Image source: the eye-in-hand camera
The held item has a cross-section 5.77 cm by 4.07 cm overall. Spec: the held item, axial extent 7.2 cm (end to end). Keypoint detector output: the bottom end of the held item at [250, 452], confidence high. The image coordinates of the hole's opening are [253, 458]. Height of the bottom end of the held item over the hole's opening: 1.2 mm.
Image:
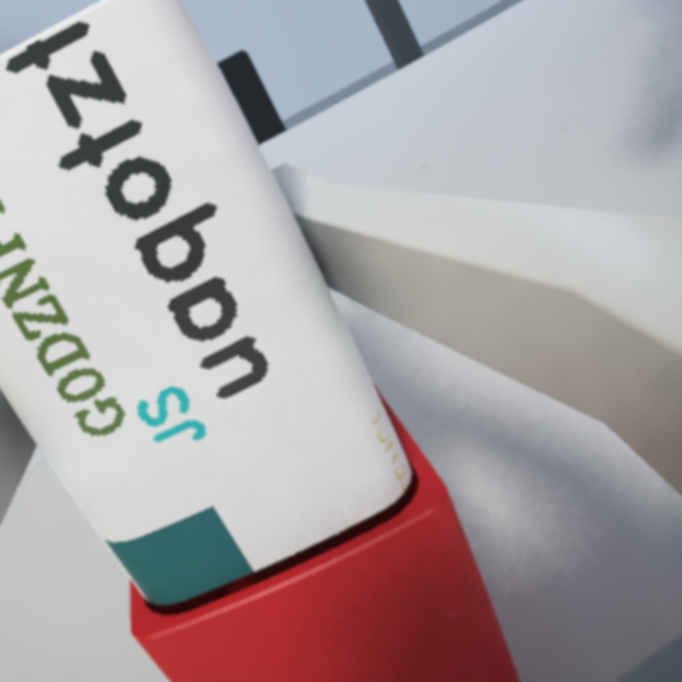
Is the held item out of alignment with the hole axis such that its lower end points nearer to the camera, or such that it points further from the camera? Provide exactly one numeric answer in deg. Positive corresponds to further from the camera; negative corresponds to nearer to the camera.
0
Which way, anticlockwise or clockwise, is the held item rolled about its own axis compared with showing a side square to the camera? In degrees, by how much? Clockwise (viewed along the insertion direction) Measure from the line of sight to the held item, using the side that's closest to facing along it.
clockwise, 6°
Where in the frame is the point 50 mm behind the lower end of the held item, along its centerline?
[104, 189]
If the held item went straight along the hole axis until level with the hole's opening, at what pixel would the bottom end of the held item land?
[253, 457]
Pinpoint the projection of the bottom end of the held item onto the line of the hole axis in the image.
[250, 452]
